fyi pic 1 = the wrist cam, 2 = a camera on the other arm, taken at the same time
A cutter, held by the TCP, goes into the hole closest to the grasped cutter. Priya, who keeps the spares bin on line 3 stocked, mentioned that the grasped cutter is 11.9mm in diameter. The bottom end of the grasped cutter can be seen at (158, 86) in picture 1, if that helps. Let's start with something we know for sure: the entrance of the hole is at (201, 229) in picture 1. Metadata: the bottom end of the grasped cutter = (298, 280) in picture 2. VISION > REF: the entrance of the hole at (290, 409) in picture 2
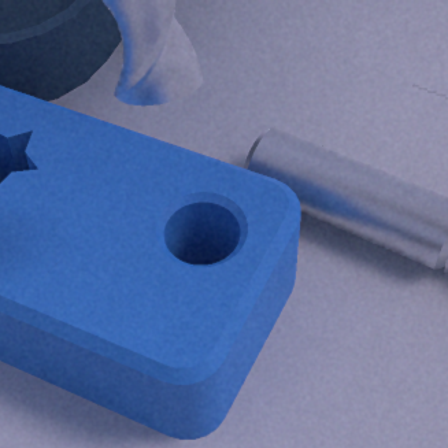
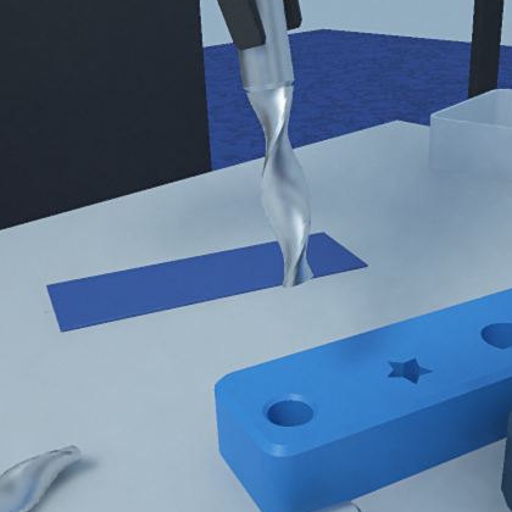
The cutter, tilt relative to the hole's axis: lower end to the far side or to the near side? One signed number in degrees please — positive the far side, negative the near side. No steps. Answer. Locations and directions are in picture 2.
-10.7
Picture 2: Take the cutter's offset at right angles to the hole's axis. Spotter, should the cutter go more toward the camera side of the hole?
Yes
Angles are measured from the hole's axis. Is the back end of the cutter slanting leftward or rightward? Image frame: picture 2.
It slants leftward.
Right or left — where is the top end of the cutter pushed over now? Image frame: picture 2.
It is pushed over to the left.
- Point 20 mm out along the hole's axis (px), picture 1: (198, 153)
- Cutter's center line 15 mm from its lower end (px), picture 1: (142, 29)
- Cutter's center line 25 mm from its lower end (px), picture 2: (283, 180)
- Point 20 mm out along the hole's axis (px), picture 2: (287, 342)
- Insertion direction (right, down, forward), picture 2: [0.04, 0.92, 0.40]
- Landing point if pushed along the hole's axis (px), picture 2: (301, 400)
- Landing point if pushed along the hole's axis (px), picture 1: (171, 229)
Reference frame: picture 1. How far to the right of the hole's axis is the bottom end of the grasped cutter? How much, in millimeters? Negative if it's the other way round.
-4.9
